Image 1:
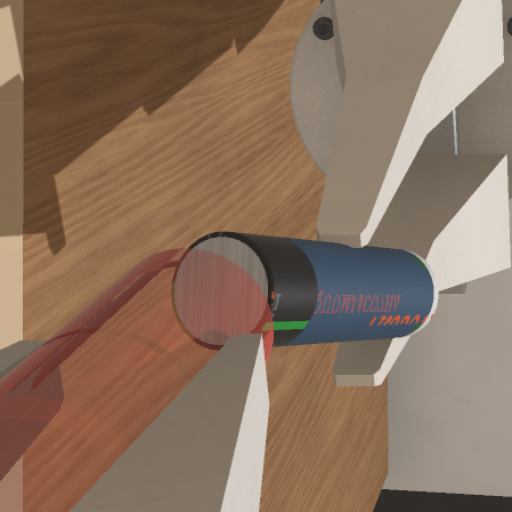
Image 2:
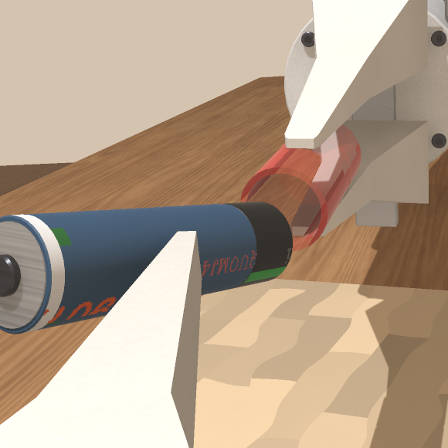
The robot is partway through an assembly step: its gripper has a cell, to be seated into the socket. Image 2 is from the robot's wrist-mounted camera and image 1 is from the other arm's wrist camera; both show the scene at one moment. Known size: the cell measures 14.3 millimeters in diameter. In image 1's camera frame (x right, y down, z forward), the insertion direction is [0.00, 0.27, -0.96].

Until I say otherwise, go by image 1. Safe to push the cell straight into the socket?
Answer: No. Tilt the cell's rear end 18° left and 19° up in the image, pivoting on its leading end. Move the cell 0.8 mm right and 0.5 mm up in the image. Then push it straight in.
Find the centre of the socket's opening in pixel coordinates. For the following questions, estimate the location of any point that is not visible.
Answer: (192,326)
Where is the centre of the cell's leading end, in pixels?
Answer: (220,290)
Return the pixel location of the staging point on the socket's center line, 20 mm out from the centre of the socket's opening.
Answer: (241,269)
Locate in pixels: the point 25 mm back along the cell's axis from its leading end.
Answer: (323,292)
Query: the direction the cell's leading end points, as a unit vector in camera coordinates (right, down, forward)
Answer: [-0.30, -0.06, -0.95]
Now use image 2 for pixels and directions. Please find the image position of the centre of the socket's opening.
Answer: (283,210)
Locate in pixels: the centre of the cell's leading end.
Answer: (260,241)
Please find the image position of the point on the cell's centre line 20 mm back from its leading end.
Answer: (182,251)
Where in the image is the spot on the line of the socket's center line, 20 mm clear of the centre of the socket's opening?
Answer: (251,252)
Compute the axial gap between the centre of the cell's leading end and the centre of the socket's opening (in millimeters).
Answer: 13.4 mm
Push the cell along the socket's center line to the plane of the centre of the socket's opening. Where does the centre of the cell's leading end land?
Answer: (281,213)
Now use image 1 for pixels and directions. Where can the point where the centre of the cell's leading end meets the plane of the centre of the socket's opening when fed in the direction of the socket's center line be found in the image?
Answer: (185,331)
